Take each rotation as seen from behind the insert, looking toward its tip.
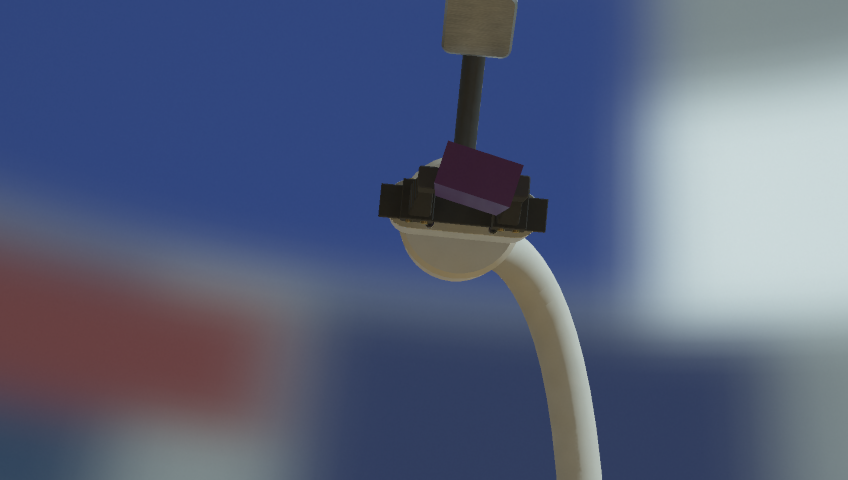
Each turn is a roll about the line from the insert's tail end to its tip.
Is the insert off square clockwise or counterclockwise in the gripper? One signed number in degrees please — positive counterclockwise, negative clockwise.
13
